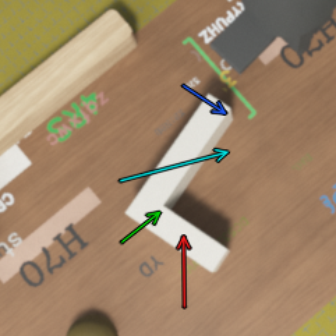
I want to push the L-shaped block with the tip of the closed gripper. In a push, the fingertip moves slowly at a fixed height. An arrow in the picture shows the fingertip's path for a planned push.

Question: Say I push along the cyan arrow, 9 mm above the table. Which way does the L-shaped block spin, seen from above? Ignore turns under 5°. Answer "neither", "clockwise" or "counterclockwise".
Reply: clockwise
